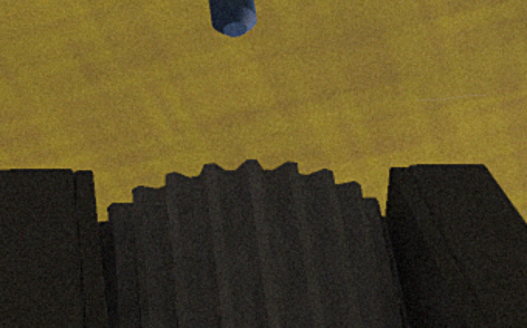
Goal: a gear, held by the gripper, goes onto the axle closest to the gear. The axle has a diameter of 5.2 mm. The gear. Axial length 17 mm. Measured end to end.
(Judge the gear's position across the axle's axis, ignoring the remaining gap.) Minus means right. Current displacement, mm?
2.9 mm

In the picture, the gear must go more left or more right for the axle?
More right
